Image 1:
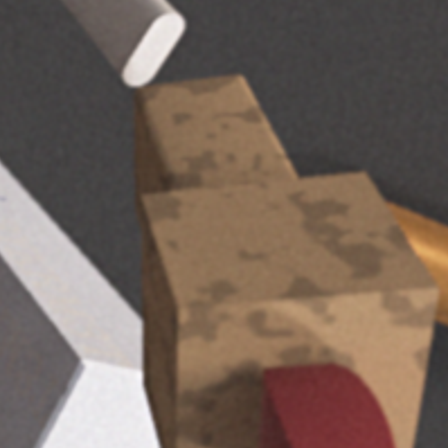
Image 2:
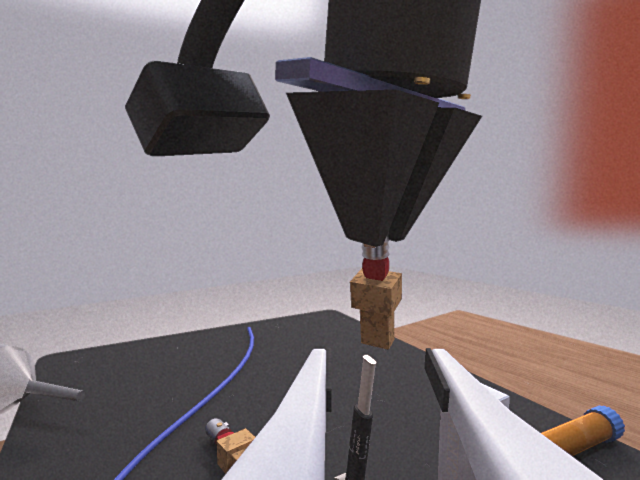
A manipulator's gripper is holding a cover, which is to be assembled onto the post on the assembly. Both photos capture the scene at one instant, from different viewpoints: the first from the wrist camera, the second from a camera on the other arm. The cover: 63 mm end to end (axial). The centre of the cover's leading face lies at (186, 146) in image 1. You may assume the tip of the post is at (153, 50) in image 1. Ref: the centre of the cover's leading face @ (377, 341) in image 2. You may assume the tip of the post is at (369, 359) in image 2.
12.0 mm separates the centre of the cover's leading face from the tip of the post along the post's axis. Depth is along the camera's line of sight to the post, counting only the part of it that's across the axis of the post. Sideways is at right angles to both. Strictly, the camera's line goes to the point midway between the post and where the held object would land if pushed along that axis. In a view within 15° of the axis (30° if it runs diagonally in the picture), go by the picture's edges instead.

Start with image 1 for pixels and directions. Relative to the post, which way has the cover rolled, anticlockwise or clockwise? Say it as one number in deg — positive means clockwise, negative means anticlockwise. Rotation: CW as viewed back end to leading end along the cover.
-32.9

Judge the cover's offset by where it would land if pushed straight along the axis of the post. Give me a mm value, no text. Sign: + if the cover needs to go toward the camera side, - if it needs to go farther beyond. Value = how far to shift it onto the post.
2

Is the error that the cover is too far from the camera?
Yes

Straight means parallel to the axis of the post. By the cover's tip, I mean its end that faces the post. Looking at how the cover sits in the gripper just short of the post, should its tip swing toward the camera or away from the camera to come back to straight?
Its tip should swing 9.6° toward the camera.

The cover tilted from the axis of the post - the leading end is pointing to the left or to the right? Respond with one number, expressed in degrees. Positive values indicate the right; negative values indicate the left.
+7.9

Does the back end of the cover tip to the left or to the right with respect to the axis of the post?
Left

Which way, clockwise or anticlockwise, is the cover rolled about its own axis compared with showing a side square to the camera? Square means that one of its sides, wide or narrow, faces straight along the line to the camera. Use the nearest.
Clockwise

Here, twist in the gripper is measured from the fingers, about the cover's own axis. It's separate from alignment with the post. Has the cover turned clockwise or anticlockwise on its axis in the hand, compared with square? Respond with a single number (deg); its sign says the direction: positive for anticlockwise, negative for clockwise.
+14.7

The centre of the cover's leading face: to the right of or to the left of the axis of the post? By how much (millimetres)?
Left, 3 mm

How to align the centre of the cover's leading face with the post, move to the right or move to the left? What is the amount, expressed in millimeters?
Right, 3 mm
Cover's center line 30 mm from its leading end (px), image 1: (273, 356)
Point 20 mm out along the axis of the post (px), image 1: (245, 158)
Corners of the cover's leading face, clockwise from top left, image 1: (133, 85), (243, 72), (236, 204), (134, 214)
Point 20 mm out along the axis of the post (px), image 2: (374, 323)
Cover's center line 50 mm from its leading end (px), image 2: (375, 248)
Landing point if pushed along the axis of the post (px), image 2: (375, 363)
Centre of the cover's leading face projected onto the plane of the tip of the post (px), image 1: (136, 84)
